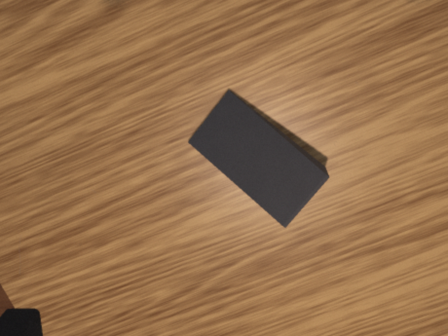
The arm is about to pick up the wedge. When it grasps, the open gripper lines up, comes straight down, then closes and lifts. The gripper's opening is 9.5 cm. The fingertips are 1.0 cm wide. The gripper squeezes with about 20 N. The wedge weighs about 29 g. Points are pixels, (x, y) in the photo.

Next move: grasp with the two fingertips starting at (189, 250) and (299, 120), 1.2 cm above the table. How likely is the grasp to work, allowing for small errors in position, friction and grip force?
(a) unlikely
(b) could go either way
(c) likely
b
